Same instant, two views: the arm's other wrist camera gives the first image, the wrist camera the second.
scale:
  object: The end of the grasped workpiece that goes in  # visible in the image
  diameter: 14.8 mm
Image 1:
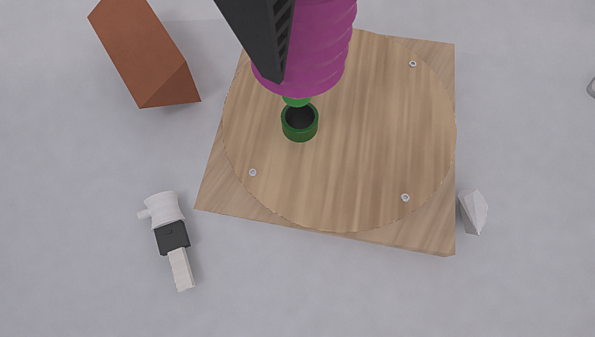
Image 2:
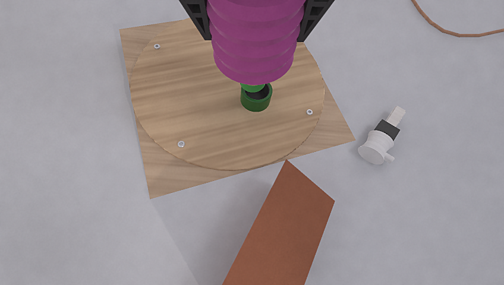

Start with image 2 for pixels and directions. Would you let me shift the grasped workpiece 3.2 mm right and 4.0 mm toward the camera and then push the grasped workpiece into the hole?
No. That move goes the wrong way. Tilt the grasped workpiece's back end 4.0° right, pivoting on its tip. Shift the grasped workpiece 3.2 mm right and 4.0 mm away from the camera. Then guide it straight in.

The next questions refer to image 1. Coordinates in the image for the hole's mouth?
(299, 115)

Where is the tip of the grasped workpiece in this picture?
(296, 95)

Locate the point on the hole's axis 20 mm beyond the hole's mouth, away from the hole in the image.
(299, 92)

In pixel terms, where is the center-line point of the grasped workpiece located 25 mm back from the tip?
(298, 57)

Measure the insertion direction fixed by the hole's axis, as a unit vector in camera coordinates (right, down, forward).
[0.01, 0.36, 0.93]

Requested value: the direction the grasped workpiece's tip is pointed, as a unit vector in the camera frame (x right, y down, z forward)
[-0.02, 0.42, 0.91]

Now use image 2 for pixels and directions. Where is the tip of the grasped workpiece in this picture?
(252, 82)

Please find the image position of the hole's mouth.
(257, 88)

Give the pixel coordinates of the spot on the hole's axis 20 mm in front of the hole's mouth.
(260, 67)

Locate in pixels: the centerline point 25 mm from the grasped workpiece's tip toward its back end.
(253, 50)

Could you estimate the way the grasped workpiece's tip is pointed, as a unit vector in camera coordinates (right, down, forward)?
[-0.02, 0.42, 0.91]

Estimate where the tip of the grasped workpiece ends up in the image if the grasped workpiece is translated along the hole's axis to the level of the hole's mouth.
(250, 93)

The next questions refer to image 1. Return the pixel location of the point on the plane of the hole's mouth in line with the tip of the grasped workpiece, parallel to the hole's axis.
(297, 107)

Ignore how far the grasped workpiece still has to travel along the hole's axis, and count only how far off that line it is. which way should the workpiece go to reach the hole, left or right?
right

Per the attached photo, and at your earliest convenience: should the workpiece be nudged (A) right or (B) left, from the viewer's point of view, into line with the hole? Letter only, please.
A

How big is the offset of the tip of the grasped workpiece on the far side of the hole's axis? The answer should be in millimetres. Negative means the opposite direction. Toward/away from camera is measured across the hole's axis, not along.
5.0

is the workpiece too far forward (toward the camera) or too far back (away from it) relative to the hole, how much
too far back, 5.0 mm
